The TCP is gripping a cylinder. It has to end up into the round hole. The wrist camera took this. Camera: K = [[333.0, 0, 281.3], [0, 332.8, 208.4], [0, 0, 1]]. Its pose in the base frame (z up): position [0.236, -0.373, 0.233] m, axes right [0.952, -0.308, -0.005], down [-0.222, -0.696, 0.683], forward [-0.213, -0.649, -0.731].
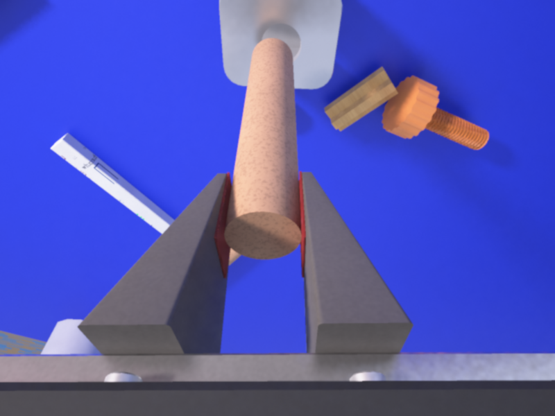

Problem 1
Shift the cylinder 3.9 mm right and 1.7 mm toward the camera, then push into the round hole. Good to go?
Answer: Not yet. Swing the cylinder's tail end 4° toward the camera, pivoting on its leading end. Then make that move, and guide it straight in.
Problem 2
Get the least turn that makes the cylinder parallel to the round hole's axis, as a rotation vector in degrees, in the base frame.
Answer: [-3, 1, 0]
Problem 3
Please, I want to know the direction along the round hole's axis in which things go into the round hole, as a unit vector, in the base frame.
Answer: [0.00, 0.00, -1.00]
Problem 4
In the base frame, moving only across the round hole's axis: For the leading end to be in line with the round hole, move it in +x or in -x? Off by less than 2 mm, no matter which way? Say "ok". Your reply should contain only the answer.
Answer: +x
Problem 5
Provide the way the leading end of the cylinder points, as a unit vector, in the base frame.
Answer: [0.02, 0.06, -1.00]
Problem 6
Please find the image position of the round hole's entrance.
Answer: [281, 45]
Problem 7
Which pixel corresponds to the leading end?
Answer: [272, 59]
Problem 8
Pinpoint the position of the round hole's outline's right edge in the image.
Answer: [301, 47]
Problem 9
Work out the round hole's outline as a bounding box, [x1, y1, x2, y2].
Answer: [261, 23, 301, 66]
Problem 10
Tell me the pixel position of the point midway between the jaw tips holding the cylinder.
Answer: [266, 192]
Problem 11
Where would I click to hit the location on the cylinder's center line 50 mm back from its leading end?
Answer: [269, 117]
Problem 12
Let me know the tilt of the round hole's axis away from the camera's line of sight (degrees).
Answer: 17°
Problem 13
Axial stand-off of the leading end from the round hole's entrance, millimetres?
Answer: 15.2 mm
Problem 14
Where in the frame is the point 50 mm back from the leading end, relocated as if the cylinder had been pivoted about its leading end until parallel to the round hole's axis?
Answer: [268, 109]
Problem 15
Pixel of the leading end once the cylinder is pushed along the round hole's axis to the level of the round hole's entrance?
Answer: [273, 48]
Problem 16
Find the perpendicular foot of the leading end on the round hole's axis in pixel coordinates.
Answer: [280, 56]
